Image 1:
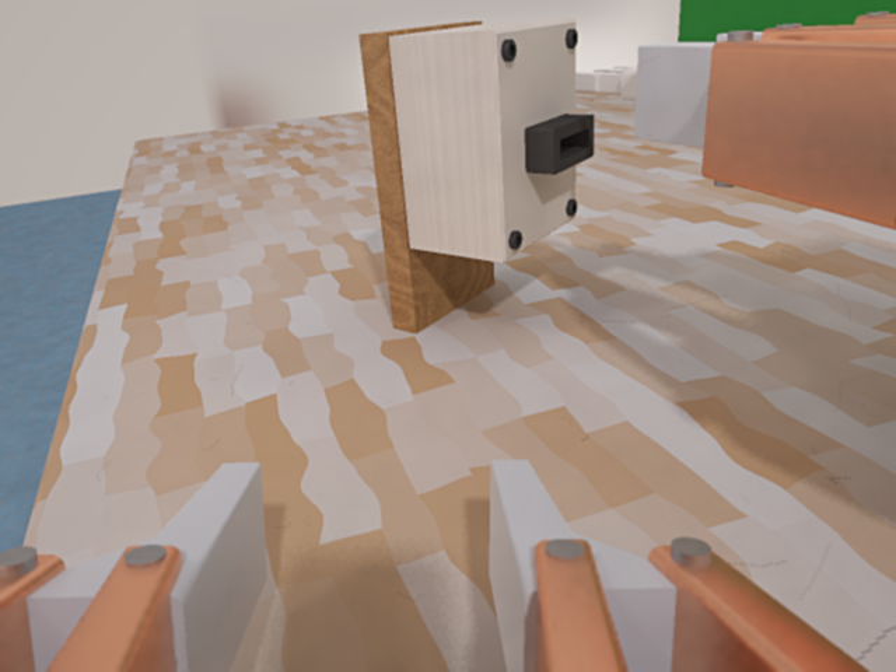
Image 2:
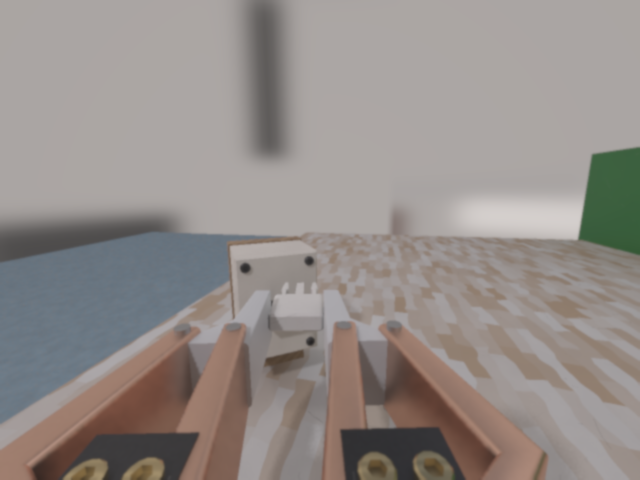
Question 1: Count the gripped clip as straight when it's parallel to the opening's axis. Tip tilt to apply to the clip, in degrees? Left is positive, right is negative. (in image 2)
+20.3°
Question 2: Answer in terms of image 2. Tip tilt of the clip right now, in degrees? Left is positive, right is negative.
-20.3°
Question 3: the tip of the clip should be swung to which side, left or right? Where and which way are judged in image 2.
left
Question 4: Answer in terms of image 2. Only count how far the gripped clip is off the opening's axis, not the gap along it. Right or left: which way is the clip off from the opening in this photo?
It's off to the right.
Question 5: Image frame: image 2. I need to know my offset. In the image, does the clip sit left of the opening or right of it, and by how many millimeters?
Right of it, 5.7 mm
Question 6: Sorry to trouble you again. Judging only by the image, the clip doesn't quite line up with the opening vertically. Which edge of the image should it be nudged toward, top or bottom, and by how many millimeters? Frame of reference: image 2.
Bottom, 17.8 mm
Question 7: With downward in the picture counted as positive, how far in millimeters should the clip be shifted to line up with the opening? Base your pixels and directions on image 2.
+17.8 mm
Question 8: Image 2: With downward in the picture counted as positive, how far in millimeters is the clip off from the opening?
-17.8 mm
